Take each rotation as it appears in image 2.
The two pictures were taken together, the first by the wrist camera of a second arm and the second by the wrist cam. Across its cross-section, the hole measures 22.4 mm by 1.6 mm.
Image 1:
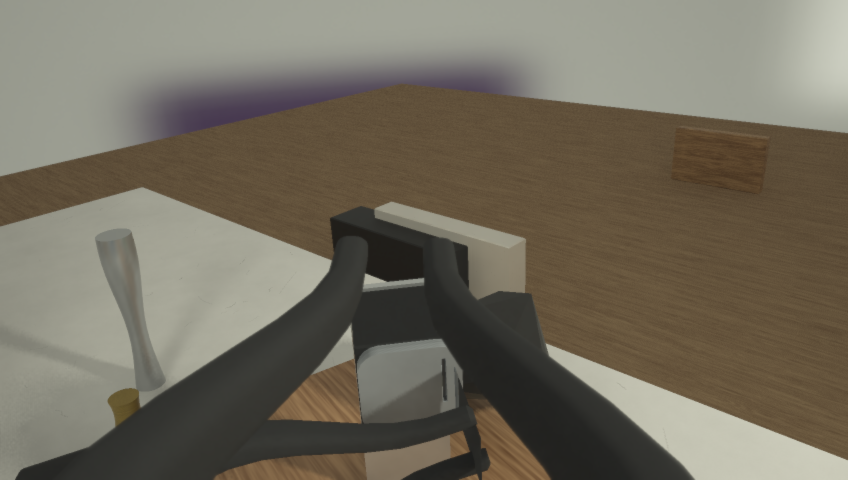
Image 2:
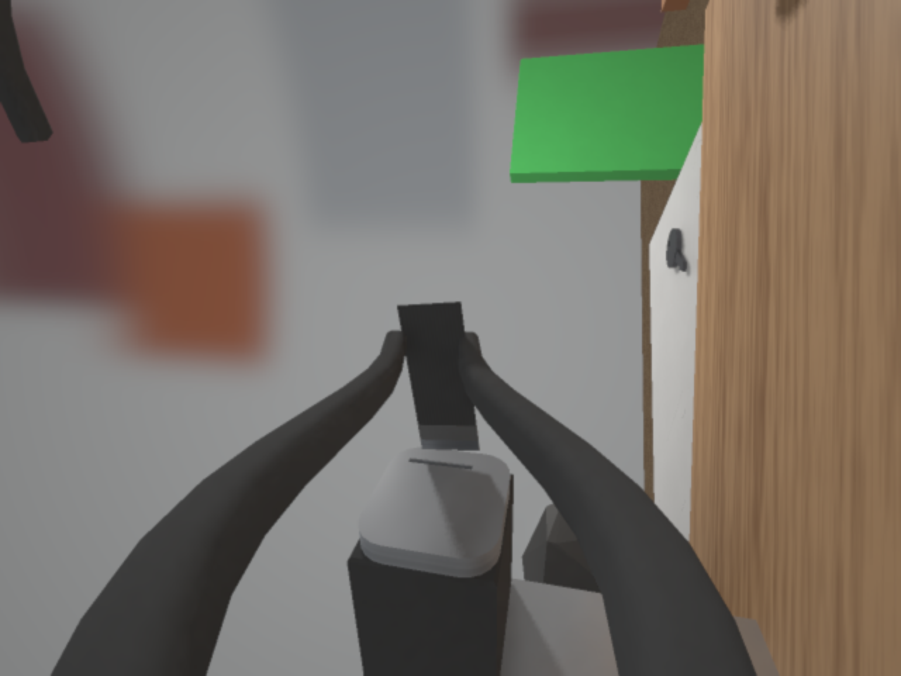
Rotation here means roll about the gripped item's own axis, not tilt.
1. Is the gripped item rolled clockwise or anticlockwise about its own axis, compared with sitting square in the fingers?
Clockwise
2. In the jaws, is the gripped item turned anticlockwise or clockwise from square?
Clockwise
